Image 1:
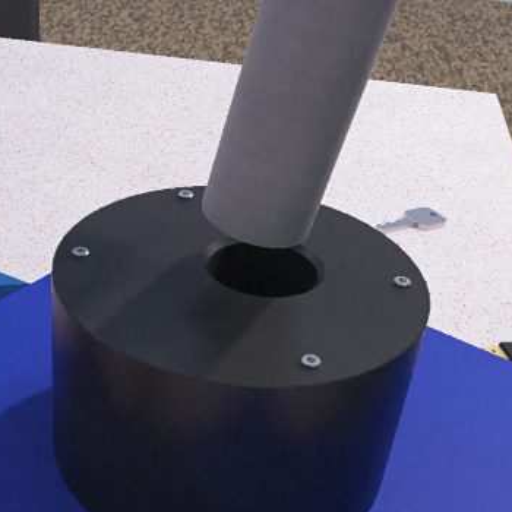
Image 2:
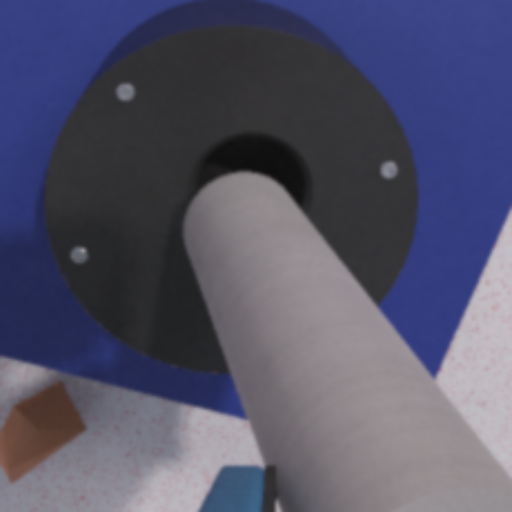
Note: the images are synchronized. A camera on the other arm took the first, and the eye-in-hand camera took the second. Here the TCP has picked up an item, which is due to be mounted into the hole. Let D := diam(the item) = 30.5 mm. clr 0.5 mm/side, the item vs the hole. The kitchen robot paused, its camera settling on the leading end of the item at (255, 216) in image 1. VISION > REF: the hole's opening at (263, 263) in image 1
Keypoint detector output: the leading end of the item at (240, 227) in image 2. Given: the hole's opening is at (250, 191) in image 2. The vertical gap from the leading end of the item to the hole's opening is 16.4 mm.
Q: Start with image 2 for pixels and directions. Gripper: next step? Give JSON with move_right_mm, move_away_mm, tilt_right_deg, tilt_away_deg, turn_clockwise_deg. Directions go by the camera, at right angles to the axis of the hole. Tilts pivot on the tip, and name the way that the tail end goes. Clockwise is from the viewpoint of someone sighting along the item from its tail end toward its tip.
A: {"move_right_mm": 4.0, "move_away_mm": -3.3, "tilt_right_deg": -10, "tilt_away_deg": 0, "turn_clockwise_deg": 0}
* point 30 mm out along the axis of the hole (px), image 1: (278, 167)
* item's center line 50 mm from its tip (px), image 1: (315, 40)
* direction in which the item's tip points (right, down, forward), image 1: [-0.21, 0.76, 0.62]
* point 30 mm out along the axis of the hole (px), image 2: (257, 235)
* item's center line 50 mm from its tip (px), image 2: (292, 321)
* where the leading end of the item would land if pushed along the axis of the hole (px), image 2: (238, 204)
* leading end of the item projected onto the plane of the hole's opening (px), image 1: (248, 267)
